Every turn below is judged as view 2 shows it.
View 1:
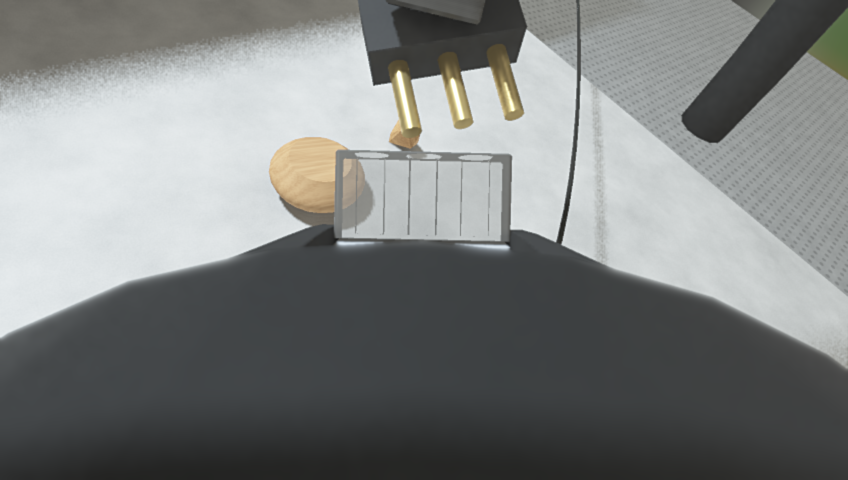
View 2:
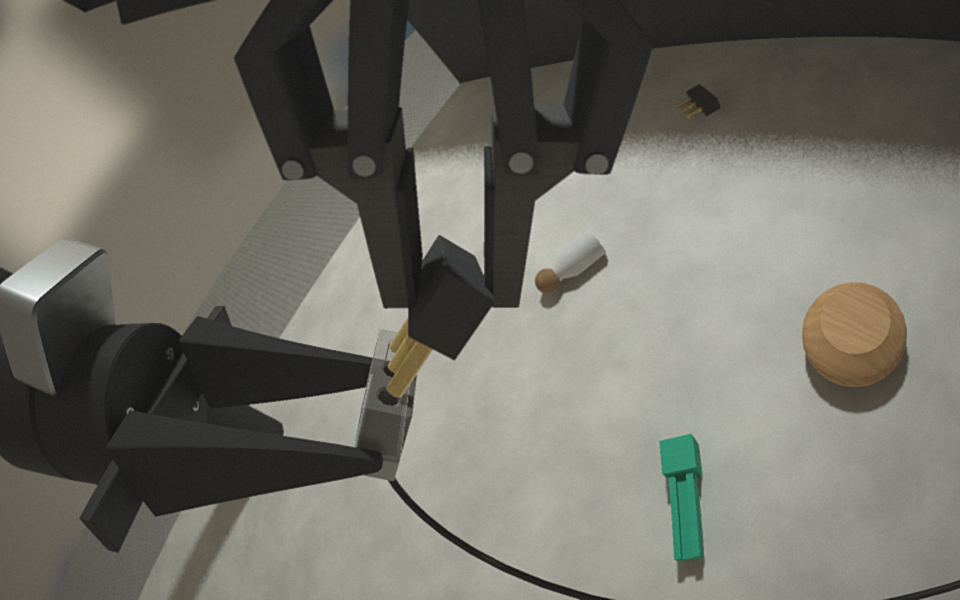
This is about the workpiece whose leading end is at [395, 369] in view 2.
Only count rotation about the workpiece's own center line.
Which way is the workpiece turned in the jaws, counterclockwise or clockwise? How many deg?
counterclockwise, 8.6°
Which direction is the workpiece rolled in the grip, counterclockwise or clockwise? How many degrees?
counterclockwise, 8.6°
